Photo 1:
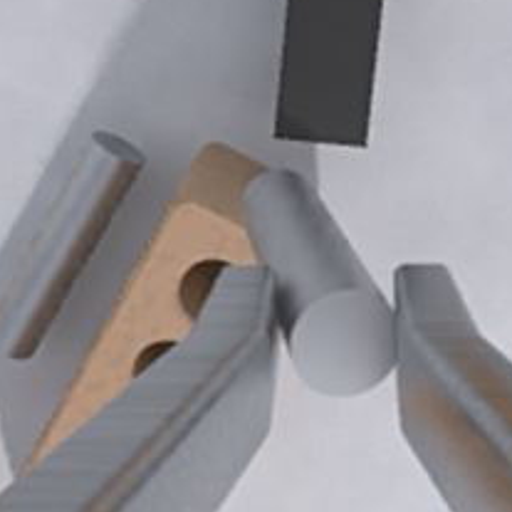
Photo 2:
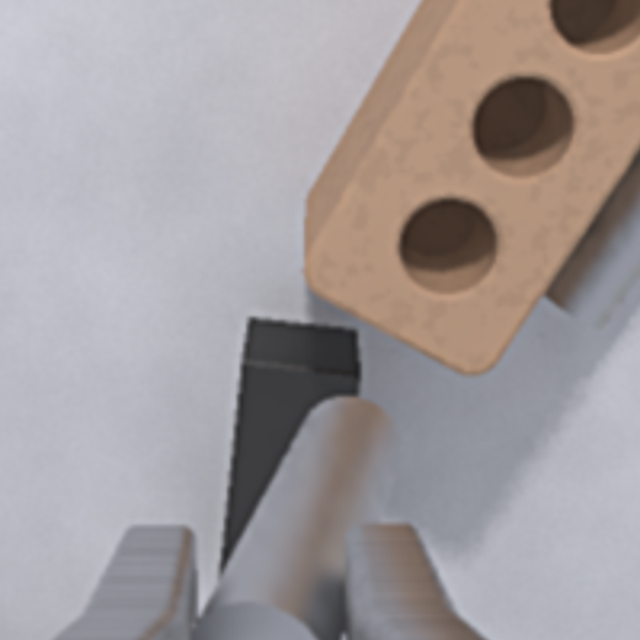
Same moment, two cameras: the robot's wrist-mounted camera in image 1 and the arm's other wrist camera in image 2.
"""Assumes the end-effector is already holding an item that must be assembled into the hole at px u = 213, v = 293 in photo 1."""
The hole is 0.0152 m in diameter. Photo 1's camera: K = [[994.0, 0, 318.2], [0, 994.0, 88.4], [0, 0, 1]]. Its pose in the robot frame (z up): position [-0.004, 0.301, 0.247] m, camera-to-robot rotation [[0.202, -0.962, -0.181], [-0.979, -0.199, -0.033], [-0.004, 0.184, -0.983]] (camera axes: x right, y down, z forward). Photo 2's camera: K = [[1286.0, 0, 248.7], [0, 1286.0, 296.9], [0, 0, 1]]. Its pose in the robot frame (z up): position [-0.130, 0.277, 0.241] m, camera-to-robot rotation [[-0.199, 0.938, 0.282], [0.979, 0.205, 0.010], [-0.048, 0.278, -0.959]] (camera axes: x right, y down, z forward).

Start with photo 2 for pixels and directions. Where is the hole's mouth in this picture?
(448, 248)
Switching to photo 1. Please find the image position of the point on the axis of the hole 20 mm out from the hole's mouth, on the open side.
(202, 334)
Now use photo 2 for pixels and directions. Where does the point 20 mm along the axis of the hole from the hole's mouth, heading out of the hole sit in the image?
(463, 283)
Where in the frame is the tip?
(350, 444)
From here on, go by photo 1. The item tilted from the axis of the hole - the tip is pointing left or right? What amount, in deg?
left, 10.6°
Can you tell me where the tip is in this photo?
(279, 207)
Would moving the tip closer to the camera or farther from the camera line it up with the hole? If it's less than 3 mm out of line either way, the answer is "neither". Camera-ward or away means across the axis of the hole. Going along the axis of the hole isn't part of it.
farther
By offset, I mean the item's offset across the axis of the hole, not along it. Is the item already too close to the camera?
Yes
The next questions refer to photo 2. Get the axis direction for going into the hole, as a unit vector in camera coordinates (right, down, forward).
[0.05, -0.28, 0.96]
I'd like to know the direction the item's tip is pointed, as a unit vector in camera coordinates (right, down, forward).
[0.24, -0.27, 0.93]
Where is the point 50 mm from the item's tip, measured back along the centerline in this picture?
(276, 619)
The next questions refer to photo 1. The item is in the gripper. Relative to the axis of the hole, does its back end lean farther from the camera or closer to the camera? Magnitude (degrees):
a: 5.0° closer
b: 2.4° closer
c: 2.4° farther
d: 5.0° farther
b
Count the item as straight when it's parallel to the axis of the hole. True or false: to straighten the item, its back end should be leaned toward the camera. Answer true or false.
false
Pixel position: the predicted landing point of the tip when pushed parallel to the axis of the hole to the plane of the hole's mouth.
(283, 180)
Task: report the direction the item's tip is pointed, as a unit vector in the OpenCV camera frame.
[-0.18, -0.18, 0.97]
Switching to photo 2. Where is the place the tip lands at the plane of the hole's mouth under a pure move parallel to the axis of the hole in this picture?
(347, 399)
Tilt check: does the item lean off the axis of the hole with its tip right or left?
right
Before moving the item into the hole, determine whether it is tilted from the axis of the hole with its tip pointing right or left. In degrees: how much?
right, 10.6°
